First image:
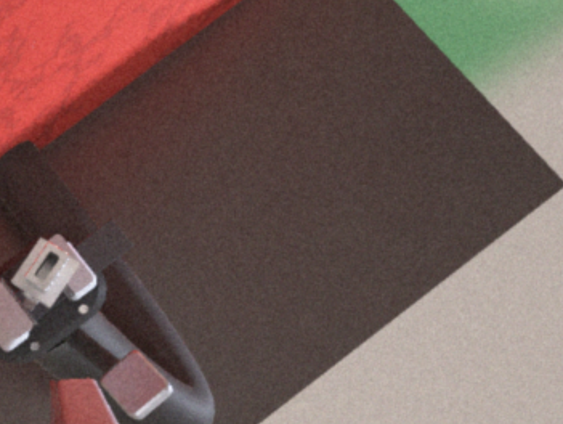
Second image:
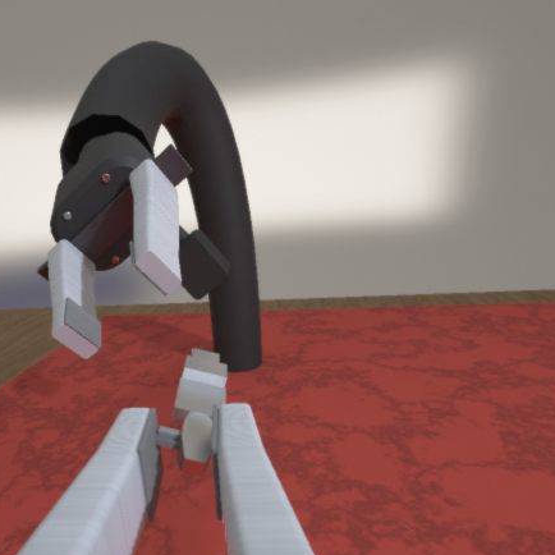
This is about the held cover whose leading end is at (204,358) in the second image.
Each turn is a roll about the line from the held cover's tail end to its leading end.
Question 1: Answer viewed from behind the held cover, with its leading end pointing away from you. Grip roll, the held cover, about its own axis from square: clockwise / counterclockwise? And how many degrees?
clockwise, 18 degrees

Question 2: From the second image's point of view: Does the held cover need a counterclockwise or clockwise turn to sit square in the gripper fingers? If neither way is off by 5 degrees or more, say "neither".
counterclockwise
